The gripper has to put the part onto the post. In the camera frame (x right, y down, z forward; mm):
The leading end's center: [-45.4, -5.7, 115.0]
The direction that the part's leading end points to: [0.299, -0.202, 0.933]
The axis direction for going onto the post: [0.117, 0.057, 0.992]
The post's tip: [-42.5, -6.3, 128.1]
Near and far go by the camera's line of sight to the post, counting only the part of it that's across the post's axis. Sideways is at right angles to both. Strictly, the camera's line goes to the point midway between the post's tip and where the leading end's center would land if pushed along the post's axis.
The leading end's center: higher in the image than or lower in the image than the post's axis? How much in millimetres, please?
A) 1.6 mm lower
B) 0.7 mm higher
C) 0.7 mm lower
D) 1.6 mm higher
A

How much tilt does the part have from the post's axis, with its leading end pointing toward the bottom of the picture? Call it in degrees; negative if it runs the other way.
-17

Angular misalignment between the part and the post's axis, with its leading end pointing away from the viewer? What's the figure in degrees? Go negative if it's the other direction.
-8

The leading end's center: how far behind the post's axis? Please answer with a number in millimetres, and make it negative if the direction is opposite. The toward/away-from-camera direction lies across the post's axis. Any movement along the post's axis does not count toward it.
1.1
